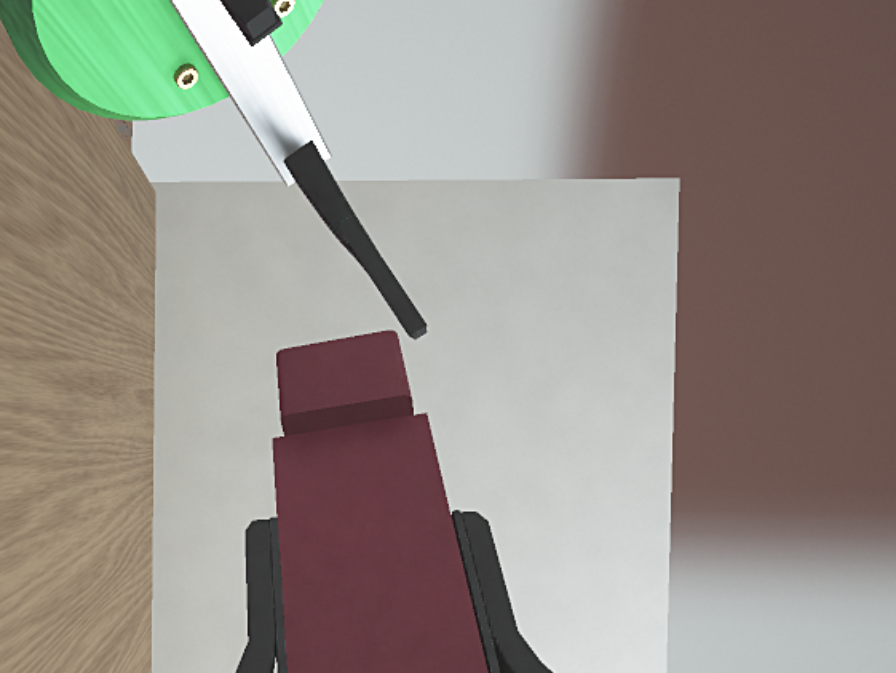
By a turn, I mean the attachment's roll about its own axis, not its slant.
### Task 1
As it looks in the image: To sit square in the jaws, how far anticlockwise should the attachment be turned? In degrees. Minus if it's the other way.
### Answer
-10
